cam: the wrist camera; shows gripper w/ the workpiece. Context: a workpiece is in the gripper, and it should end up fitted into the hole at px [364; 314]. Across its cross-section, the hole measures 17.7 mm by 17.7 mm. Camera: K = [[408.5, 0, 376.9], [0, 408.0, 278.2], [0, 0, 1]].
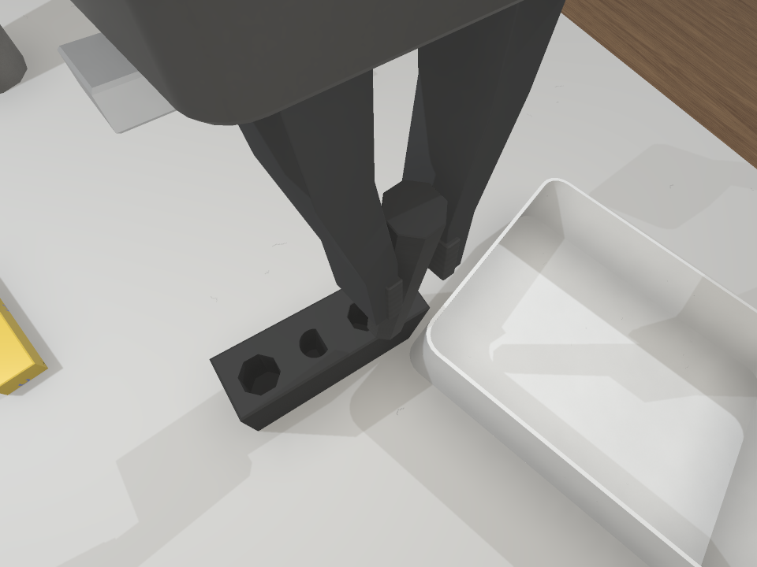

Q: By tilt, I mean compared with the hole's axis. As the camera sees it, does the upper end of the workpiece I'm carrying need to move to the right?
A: Yes

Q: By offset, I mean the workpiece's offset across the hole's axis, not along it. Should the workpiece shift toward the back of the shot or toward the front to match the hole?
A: Toward the back

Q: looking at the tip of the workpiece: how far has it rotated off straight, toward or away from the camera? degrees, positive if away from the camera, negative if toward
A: +4°

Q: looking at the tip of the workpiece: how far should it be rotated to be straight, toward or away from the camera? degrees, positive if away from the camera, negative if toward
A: -4°

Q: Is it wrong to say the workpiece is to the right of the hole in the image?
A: No
